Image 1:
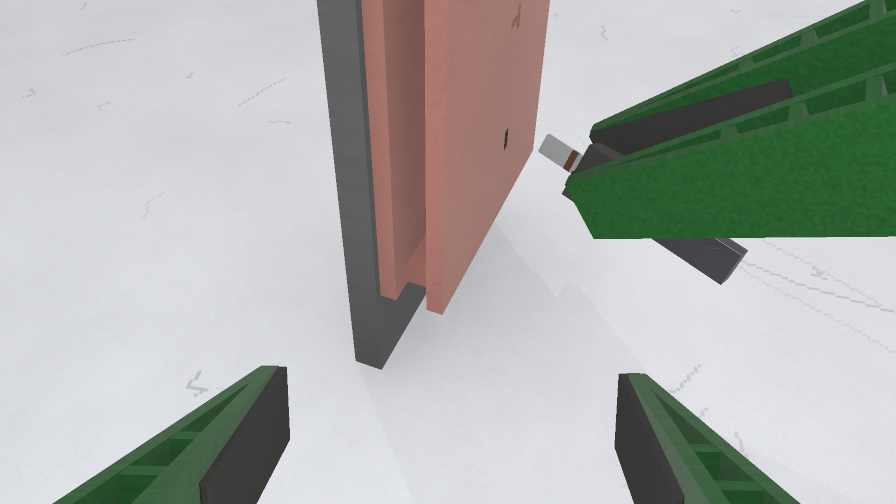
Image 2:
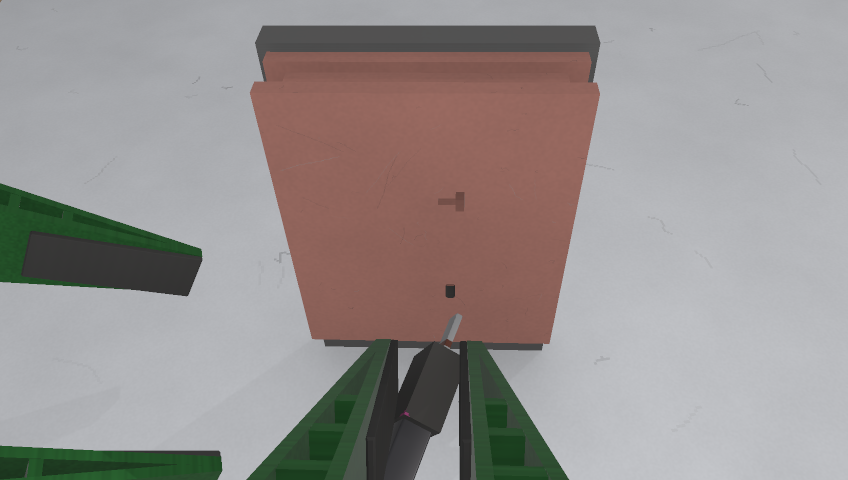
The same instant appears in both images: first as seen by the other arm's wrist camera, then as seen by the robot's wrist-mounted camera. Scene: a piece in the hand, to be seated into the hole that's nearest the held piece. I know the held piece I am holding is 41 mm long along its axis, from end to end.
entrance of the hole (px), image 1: (506, 139)
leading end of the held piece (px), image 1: (543, 142)
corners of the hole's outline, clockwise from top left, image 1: (508, 127), (506, 146), (503, 151), (505, 132)
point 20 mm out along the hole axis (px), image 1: (608, 164)
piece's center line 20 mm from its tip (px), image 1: (630, 199)
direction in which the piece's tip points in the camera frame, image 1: [-0.74, -0.57, 0.36]
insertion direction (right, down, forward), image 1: [-0.93, -0.27, 0.26]
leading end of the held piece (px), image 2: (456, 317)
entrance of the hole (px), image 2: (450, 290)
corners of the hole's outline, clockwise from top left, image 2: (445, 283), (455, 284), (454, 297), (445, 297)
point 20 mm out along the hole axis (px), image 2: (448, 374)
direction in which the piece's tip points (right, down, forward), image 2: [0.36, -0.77, 0.53]
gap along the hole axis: 7.1 mm
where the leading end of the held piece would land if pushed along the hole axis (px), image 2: (456, 289)
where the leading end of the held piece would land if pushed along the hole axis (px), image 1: (508, 133)
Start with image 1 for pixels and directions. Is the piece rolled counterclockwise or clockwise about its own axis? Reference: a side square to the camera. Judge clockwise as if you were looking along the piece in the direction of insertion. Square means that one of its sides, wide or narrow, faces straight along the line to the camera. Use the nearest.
counterclockwise
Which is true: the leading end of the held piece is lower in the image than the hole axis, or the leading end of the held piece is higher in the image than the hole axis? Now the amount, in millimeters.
higher, 1.1 mm
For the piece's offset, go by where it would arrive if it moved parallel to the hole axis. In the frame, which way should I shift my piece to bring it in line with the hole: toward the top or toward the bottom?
bottom
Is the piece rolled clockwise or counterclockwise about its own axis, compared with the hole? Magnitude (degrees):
clockwise, 26°
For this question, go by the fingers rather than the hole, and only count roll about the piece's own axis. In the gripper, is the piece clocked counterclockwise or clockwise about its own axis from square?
clockwise
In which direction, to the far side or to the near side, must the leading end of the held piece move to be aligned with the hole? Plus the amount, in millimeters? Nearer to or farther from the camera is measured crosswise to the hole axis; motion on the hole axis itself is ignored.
near side, 0.7 mm
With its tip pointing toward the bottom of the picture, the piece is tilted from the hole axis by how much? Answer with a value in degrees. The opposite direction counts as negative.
-18
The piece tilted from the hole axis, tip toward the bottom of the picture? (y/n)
no
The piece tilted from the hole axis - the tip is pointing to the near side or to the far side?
far side
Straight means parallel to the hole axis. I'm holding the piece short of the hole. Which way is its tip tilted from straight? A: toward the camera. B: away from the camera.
B
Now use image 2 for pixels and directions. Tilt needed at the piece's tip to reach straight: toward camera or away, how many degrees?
Away, 9°
